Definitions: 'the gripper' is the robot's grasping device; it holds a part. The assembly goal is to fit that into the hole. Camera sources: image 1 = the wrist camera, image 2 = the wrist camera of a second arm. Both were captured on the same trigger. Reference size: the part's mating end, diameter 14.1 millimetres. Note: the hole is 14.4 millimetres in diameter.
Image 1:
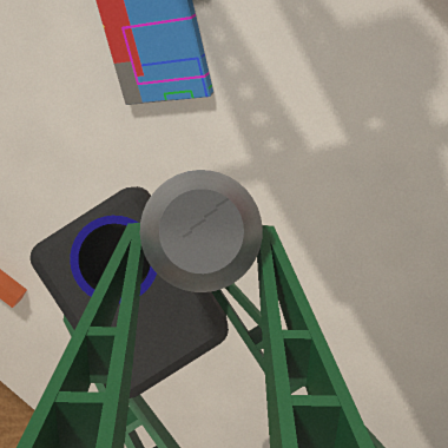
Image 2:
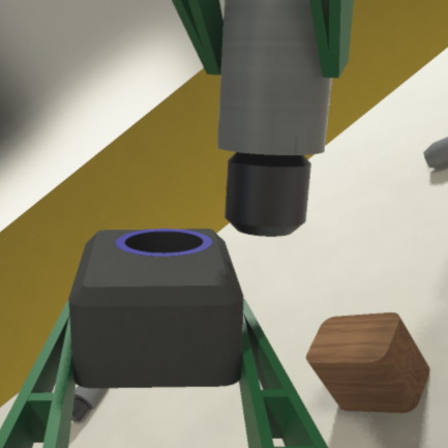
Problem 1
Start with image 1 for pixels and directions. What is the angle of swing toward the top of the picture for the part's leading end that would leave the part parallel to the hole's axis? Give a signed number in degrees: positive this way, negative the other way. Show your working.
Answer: Leading end at (200, 230)
30 mm back along its center line: (201, 230)
If it were straight, that would be at (200, 242)
The difference has a component of 11.7 px toward the top of the picture
At about 6.41 px/mm, that's 11.7 / 6.41 = 1.8 mm
Its rear end leans asin(1.8 / 30) = 3° that way, so its leading end points toward the bottom of the picture
=> 3

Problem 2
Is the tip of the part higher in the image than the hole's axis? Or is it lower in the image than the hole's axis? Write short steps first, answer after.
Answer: Leading end at (200, 230), hole at (114, 259)
Gap along the axis ≈ 3.0 mm
Pushed straight in, it lands at (200, 229)
Its miss has a component of 30.3 px toward the top of the picture
Scale that way ≈ 5.04 px/mm
Offset = 30.3 / 5.04 = 6.0 mm
=> higher

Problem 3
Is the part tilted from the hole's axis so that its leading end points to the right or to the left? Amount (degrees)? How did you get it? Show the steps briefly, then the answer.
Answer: Leading end at (200, 230)
30 mm back along its center line: (201, 230)
If it were straight, that would be at (200, 242)
The difference has a component of 0.8 px to the right
At about 6.43 px/mm, that's 0.8 / 6.43 = 0.1 mm
Its rear end leans asin(0.1 / 30) = 0° that way
=> 0°
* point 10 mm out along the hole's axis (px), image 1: (108, 265)
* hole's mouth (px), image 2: (163, 241)
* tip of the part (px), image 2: (264, 230)
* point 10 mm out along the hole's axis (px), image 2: (163, 187)
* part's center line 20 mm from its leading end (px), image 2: (273, 112)
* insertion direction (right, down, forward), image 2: [0.01, 0.93, 0.37]
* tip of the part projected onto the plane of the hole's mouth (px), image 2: (263, 247)

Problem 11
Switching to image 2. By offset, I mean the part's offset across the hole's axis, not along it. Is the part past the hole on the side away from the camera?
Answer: No

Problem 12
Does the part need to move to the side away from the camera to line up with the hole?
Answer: Yes

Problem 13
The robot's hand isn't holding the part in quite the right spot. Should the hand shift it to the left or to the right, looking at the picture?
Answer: It should shift it to the left.
